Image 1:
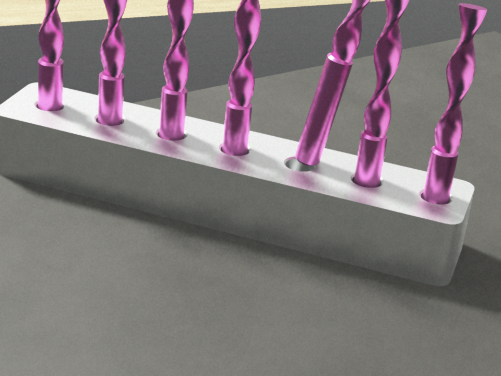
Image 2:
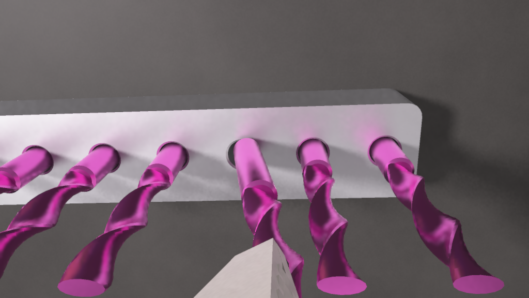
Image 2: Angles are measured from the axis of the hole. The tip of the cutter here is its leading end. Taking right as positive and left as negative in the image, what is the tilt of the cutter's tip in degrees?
-8°
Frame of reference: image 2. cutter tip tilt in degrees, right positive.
-8
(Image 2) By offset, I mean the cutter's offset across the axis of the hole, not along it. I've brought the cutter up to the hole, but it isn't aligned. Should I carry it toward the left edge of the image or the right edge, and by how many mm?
The left edge, 1.2 mm
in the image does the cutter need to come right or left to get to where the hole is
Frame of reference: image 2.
left
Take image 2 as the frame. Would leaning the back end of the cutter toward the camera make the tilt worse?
Yes
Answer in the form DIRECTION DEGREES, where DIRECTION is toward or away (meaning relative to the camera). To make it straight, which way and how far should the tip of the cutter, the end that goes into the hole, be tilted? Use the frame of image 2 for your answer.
toward 5
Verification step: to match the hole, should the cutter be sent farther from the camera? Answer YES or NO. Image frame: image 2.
YES
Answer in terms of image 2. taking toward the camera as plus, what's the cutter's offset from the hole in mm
+2.8 mm
